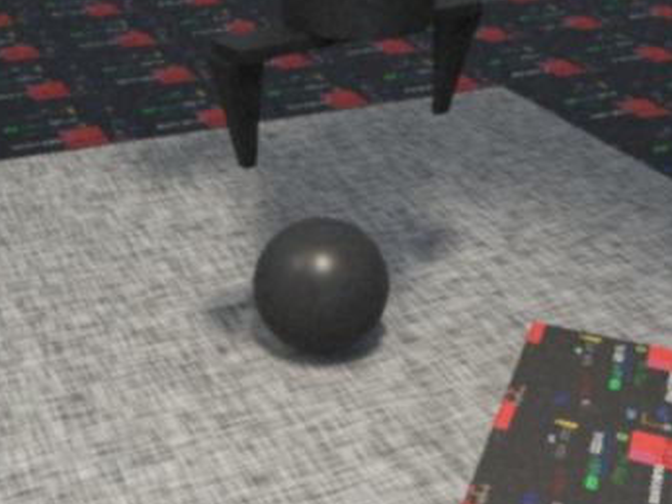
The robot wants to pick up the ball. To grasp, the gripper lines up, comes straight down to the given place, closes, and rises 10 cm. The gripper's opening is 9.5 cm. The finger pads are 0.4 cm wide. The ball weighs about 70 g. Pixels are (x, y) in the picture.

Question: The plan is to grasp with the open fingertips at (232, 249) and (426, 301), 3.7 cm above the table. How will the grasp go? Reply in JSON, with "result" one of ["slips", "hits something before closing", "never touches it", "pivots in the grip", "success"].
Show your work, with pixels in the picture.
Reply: Way in: clear.
The fingers overlap it by 2.3 cm from their tips.
Width at the pads: 5.7 cm
Once gripped, the pads press on it about 10° from head-on.
Weight: about 70 g
Center of mass: (320, 285), 0.2 cm horizontally from the middle of where it's gripped
The pads can hold that.
Answer: {"result": "success"}
